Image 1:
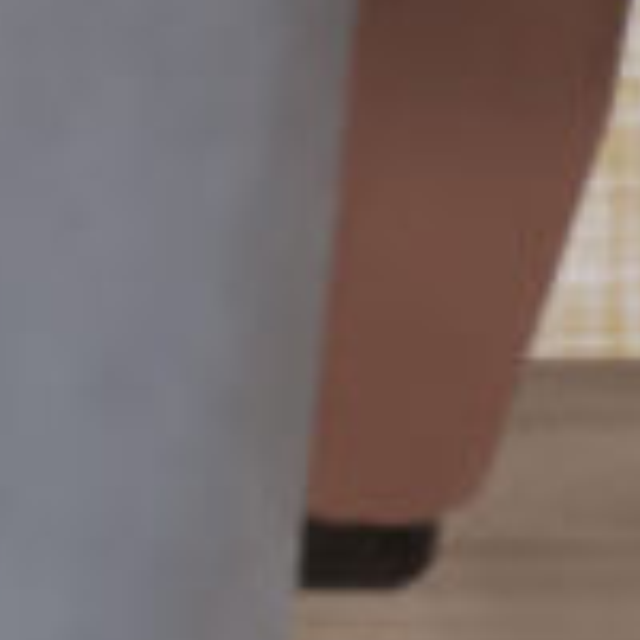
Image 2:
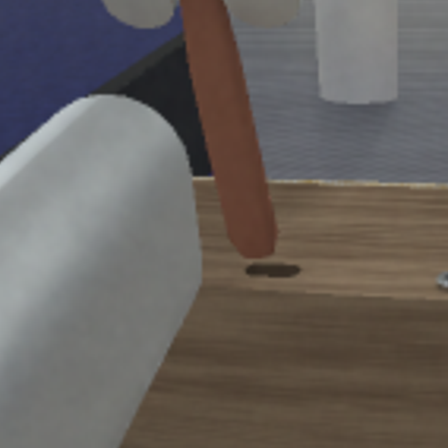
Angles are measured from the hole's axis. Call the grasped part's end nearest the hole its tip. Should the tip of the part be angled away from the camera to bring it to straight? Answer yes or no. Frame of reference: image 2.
yes
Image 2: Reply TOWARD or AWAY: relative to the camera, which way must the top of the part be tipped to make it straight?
TOWARD
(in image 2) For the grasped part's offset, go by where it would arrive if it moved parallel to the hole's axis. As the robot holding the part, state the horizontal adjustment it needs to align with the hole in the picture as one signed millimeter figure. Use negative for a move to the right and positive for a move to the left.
-2.4 mm
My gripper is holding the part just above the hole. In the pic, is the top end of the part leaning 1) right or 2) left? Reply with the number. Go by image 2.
2
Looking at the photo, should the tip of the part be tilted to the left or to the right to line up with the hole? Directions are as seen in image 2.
To the left.
